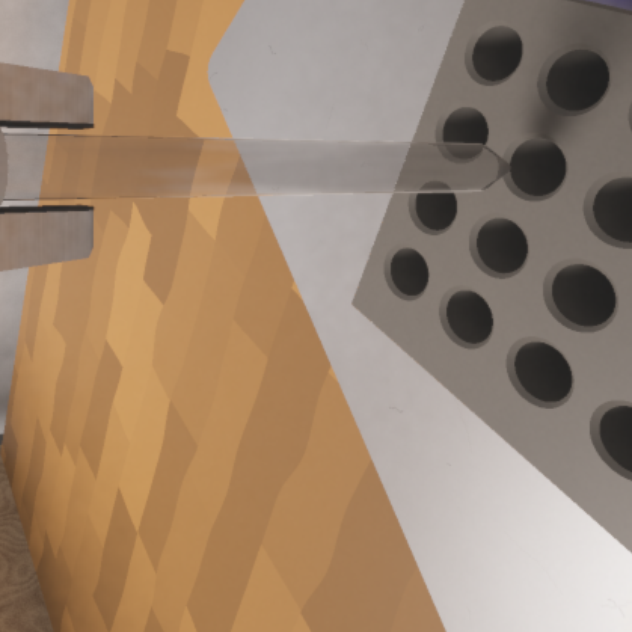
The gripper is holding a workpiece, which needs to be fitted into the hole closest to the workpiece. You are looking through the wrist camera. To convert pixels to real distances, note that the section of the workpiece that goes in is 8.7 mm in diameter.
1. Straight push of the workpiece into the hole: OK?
No. Swing the workpiece's rear end 2° further from the camera, pivoting on its tip. Move the workpiece 0.0011 m nearer to the camera. Then guide it straight in.

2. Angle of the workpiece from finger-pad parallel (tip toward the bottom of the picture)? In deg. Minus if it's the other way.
0

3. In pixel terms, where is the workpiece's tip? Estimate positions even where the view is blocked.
[504, 167]

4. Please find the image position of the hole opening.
[533, 167]

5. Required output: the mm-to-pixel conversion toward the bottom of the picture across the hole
5.4

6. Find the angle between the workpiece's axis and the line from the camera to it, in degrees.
35°

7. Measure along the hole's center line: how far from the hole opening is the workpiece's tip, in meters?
0.0059 m

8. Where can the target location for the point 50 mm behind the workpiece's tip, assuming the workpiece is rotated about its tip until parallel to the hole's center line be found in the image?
[278, 165]

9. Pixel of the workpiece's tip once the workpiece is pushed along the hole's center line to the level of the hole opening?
[527, 167]

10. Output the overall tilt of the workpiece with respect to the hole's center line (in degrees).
2°
